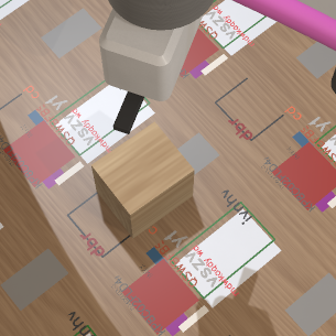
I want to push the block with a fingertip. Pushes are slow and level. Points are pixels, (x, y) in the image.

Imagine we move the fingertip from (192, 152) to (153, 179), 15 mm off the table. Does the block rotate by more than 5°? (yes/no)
no
